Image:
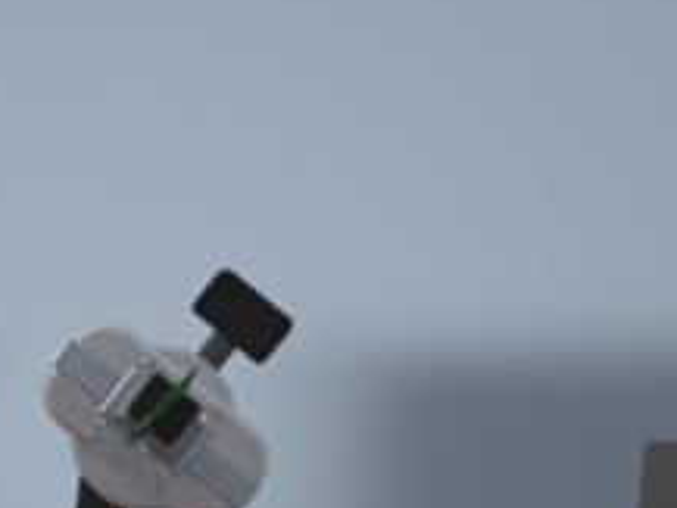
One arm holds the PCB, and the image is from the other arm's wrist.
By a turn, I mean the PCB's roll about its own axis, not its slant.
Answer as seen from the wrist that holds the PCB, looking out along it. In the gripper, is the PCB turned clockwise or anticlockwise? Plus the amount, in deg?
anticlockwise, 6°
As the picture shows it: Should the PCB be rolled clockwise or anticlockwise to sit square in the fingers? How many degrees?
anticlockwise, 6°
